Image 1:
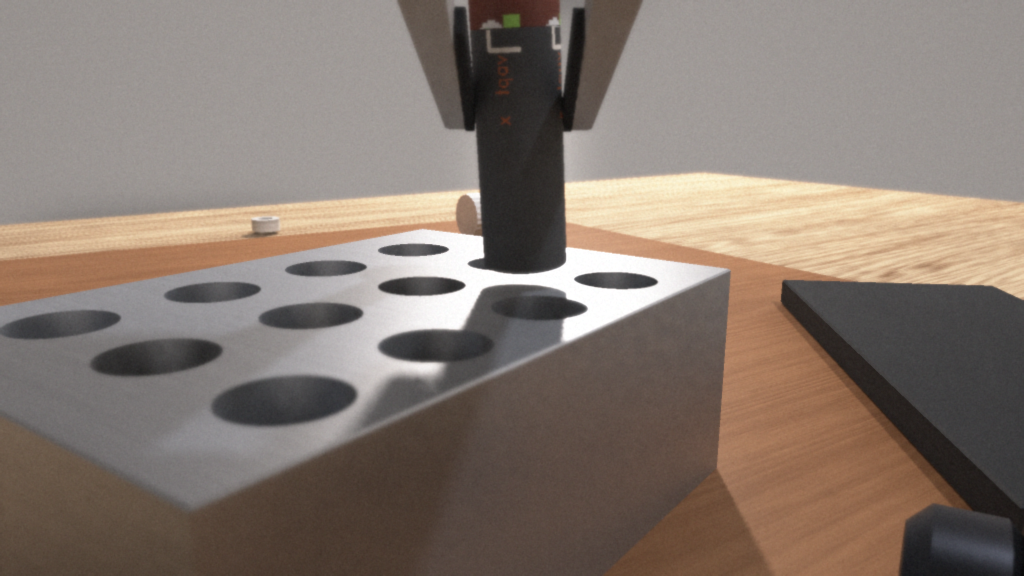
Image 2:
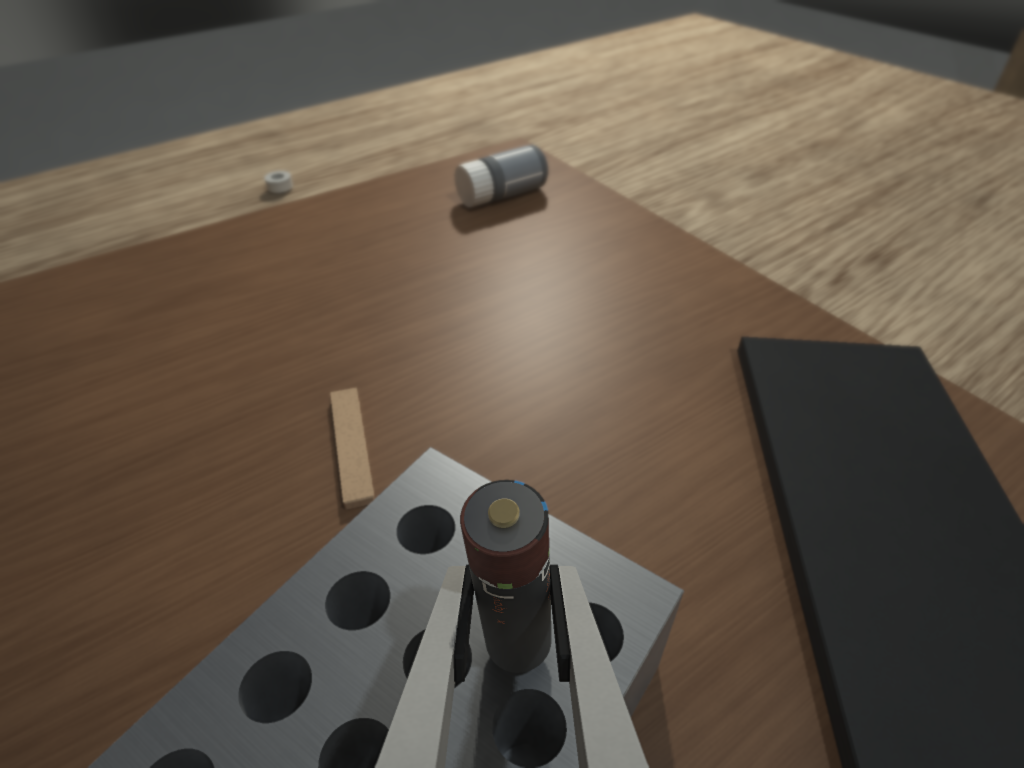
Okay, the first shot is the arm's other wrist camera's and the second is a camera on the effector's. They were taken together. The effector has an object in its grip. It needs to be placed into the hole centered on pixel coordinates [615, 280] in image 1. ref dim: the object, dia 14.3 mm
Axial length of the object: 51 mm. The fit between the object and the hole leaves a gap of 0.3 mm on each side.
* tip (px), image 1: (525, 264)
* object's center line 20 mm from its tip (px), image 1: (520, 147)
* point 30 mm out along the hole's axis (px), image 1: (621, 106)
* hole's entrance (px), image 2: (590, 633)
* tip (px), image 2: (518, 639)
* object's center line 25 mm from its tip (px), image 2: (512, 586)
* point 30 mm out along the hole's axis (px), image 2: (602, 558)
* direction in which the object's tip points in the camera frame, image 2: [0.05, 0.68, 0.73]
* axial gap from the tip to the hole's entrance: 3.3 mm
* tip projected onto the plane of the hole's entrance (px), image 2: (518, 646)
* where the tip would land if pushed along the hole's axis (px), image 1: (525, 283)
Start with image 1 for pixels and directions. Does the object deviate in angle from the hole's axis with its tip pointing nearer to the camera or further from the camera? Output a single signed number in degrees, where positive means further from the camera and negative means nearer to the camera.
4.6
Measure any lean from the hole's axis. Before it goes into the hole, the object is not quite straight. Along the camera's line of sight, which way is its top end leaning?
Toward the camera
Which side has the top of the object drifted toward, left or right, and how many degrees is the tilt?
Left, 2.8°
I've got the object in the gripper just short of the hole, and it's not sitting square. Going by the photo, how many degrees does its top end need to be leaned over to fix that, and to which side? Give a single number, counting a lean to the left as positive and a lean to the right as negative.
-2.8°
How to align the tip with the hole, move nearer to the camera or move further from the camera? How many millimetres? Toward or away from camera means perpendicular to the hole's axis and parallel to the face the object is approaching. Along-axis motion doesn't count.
4.1 mm further
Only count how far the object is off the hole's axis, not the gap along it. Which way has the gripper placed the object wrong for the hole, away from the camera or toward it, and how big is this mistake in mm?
Toward the camera, 4.1 mm.
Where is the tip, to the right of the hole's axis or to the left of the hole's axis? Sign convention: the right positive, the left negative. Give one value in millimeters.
-15.7
